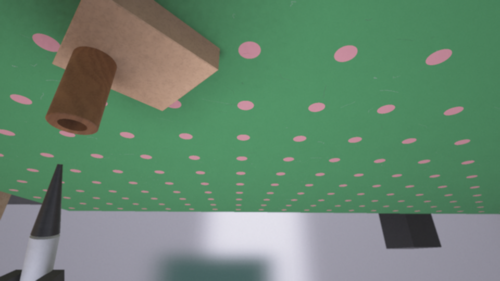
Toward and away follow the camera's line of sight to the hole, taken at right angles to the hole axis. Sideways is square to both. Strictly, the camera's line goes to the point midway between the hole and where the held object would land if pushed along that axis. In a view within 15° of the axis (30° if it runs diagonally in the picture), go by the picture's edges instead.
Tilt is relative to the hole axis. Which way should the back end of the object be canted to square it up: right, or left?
It should be canted left.
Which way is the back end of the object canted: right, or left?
It's canted right.
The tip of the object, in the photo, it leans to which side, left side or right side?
left
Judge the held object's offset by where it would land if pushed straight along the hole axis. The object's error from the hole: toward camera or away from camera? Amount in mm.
Away from camera, 5 mm.
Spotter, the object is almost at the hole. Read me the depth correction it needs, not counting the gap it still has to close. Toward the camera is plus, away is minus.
+5 mm
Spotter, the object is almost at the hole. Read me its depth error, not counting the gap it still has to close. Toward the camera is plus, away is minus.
-5 mm
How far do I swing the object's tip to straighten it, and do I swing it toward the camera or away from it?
19.9°, away from the camera
